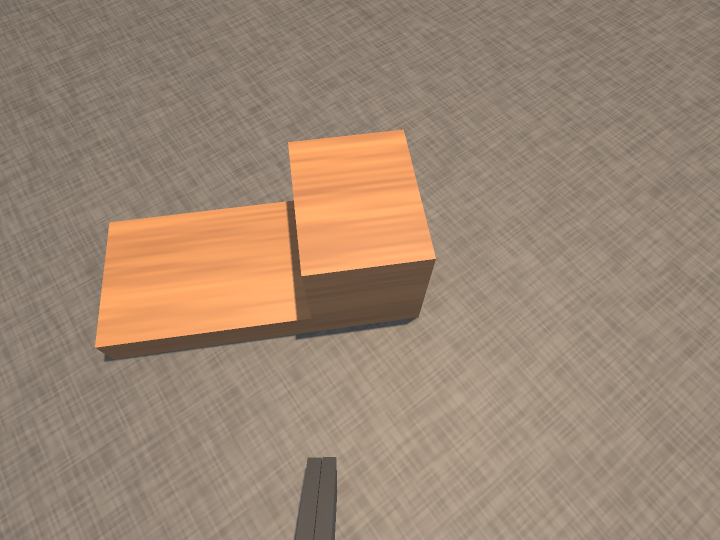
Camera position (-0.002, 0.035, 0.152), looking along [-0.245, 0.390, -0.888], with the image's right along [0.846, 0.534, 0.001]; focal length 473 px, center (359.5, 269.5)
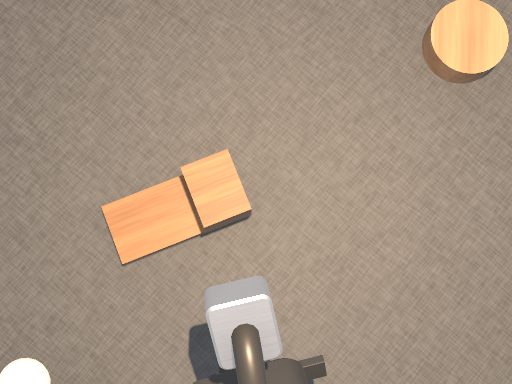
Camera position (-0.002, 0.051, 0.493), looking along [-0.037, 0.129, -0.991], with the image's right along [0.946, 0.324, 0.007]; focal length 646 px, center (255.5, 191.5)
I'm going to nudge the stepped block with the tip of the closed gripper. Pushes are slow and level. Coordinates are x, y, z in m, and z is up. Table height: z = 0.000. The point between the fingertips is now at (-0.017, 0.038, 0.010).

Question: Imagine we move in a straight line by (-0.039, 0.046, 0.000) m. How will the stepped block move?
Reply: It slides along with almost no turn.

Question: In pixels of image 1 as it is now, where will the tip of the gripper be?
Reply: (305, 279)

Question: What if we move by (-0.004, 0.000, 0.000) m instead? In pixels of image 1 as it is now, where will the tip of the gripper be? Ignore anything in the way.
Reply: (311, 464)

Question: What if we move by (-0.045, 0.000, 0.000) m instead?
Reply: (199, 385)
